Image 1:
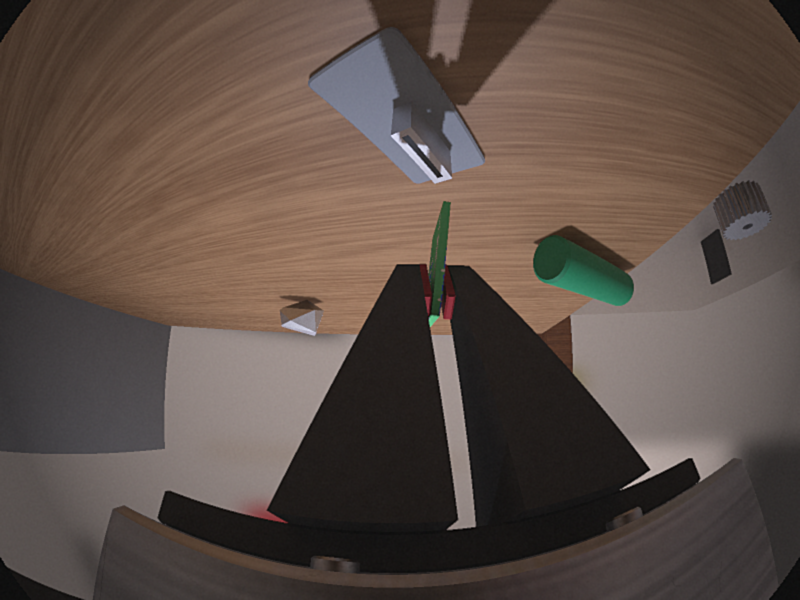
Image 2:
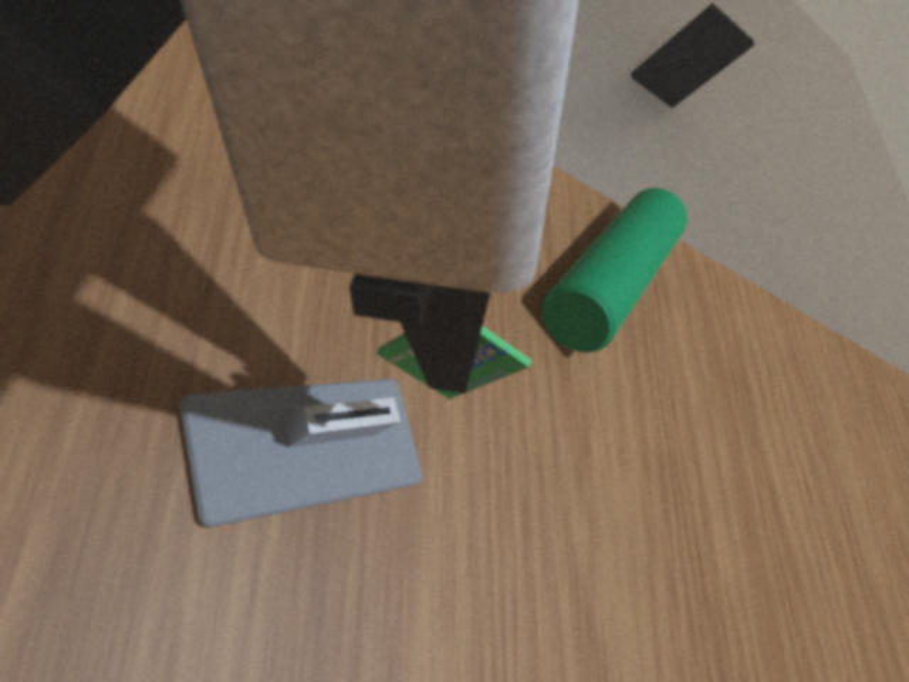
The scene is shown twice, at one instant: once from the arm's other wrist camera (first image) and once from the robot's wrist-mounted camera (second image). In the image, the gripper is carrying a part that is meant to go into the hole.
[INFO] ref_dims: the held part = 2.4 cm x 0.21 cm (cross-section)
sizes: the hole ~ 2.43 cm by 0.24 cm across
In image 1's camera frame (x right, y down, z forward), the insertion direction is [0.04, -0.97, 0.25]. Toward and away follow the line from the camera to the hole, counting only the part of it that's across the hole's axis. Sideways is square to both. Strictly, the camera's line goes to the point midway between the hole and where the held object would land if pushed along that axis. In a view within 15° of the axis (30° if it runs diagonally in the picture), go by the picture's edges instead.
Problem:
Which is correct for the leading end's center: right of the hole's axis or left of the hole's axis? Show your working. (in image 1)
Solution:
Leading end at (440, 221), hole at (424, 158)
Gap along the axis ≈ 23.2 mm
Pushed straight in, it lands at (439, 165)
Its miss has a component of 14.6 px right
Scale that way ≈ 2.93 px/mm
Offset = 14.6 / 2.93 = 5.0 mm
Answer: right

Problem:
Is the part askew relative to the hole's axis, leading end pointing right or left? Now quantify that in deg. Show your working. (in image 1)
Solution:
Leading end at (440, 221)
30 mm back along its center line: (430, 317)
If it were straight, that would be at (441, 317)
The difference has a component of 11.0 px left
At about 3.62 px/mm, that's 11.0 / 3.62 = 3.0 mm
Its tail end leans asin(3.0 / 30) = 6° that way, so its leading end points right
Answer: 6° right

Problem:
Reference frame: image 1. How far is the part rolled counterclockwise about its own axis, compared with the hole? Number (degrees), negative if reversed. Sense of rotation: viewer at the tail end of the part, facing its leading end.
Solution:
-35

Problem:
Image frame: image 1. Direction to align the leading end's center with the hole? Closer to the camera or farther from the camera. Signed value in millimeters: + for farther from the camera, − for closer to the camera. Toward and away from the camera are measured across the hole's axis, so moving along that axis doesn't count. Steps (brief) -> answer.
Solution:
Image 1: leading end at (440, 221), hole at (424, 158)
Image 2: leading end at (414, 374), hole at (354, 414)
Let g be the gap along the axis, d the offset away from image 1's camera, and s the offset to the right in image 1
s ≈ 5.0 mm
In image 1 it looks 19.5 mm out along the axis: 0.74 g + 0.67 d - 0.02 s = 19.5
In image 2 it looks -0.4 mm across the axis (down is positive): 0.76 d - 0.65 s = -0.4
Solving: g = 23.1 mm, d = 3.8 mm
Answer: -3.8

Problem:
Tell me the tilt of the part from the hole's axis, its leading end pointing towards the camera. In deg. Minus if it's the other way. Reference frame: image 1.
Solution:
0
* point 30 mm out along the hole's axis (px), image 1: (424, 235)
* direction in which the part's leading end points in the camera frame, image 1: [0.14, -0.96, 0.23]
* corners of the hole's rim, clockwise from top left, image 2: (314, 414), (389, 406), (391, 414), (316, 423)
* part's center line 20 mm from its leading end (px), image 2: (460, 352)
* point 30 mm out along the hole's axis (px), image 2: (414, 376)
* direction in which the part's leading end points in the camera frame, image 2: [-0.59, 0.30, 0.75]
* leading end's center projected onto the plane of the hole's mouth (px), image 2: (369, 403)

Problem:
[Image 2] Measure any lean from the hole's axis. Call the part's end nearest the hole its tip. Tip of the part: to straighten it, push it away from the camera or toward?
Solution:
Toward

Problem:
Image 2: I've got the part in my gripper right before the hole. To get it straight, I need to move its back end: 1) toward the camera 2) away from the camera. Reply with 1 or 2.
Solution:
2
